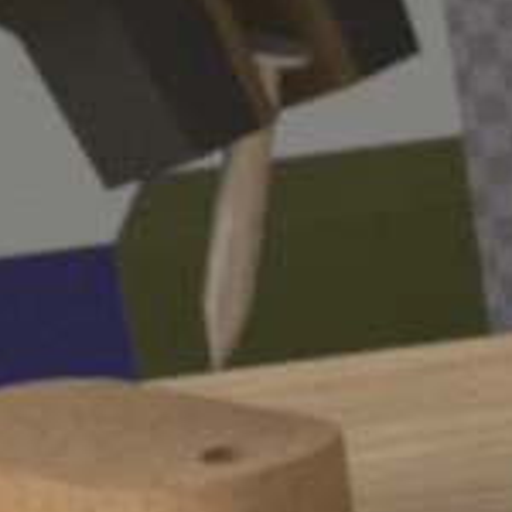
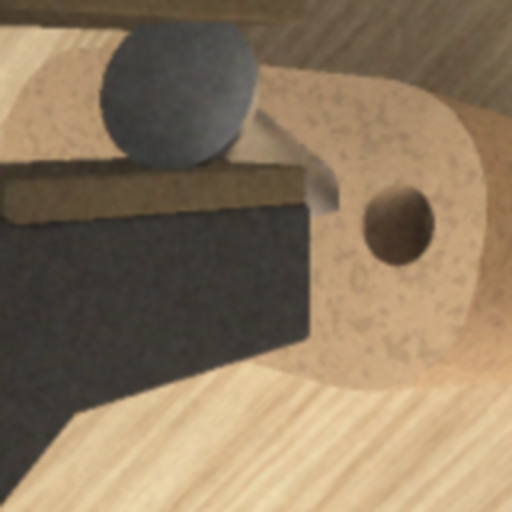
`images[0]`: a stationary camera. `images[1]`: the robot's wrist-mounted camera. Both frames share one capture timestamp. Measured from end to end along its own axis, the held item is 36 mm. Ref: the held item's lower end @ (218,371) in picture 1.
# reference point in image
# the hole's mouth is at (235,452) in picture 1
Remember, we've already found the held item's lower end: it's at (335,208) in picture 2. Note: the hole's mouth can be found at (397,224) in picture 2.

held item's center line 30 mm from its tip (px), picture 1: (254,97)
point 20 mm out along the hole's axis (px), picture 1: (204,269)
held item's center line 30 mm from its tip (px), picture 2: (209,112)
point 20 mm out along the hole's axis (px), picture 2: (276,208)
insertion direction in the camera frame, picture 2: [0.58, 0.15, 0.80]
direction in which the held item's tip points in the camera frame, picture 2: [0.34, 0.30, 0.89]
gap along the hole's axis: 8.6 mm
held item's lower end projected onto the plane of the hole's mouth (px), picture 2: (384,215)
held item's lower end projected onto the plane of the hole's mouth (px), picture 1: (231,449)
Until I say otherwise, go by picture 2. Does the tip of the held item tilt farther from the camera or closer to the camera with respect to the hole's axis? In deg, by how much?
farther, 14°
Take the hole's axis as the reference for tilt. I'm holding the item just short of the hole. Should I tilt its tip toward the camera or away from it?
Toward the camera.
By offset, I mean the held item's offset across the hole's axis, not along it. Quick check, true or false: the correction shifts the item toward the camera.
True
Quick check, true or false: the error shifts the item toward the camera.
False
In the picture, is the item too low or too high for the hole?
It's too high in the picture.
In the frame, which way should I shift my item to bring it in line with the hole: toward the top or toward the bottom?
bottom
